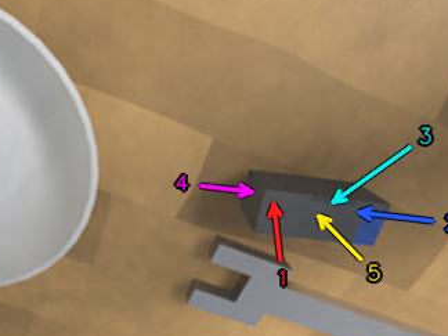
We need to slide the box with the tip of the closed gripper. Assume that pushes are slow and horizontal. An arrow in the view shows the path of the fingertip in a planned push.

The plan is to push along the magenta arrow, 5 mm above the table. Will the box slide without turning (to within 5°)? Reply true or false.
true
